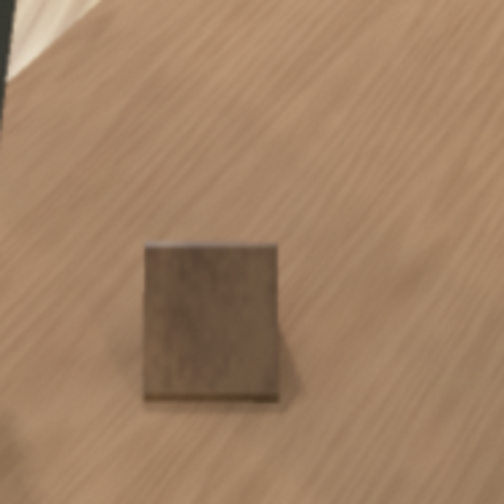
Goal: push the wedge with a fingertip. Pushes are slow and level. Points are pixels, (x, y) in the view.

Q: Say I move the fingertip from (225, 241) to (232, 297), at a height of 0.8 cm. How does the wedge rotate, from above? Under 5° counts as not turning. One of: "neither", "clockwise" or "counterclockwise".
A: clockwise
